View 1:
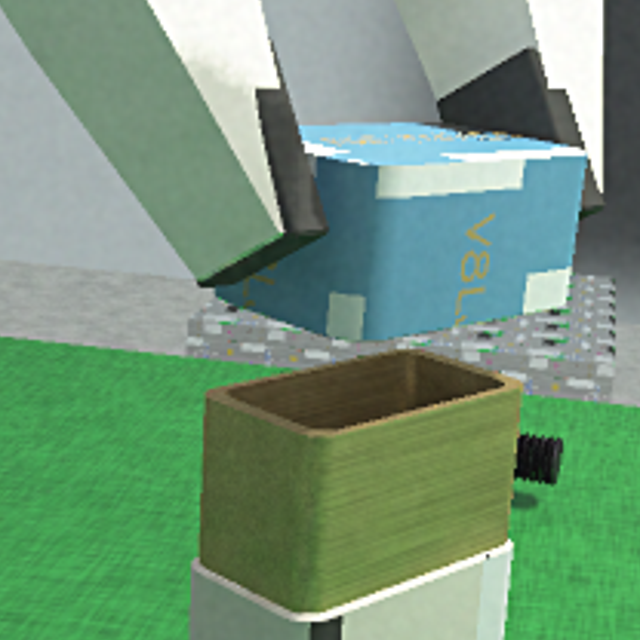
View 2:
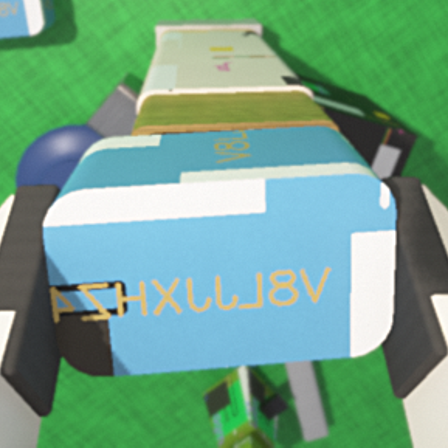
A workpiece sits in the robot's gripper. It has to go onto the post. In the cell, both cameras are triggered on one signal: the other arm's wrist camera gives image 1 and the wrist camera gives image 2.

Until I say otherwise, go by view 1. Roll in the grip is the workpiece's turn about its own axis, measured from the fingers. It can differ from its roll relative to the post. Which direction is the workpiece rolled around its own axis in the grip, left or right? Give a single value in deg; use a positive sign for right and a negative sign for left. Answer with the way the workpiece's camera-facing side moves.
2
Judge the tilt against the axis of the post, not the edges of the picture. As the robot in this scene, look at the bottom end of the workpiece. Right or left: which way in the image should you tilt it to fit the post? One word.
right
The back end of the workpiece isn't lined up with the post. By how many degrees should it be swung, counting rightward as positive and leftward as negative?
-2°
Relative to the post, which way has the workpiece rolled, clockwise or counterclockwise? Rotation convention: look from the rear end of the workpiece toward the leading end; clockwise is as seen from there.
counterclockwise
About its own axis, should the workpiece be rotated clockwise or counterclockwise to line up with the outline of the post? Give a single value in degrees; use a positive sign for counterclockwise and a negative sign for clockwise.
-2
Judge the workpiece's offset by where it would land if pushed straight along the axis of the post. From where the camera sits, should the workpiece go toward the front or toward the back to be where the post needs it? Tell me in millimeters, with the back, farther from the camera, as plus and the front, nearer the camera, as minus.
-3.0 mm
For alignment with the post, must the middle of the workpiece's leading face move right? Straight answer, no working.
no
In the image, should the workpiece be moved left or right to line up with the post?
Left
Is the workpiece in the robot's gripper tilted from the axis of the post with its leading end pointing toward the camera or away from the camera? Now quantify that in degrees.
0 deg
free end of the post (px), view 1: (369, 388)
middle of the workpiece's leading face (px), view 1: (395, 299)
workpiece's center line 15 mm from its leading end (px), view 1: (408, 188)
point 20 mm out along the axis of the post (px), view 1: (379, 242)
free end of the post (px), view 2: (236, 177)
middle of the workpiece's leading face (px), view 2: (220, 206)
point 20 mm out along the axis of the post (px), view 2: (248, 229)
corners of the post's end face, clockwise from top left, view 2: (128, 126), (340, 119), (335, 223), (134, 234)
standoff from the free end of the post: 11.8 mm
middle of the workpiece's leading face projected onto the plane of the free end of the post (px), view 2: (216, 178)
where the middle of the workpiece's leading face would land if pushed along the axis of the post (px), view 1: (389, 382)
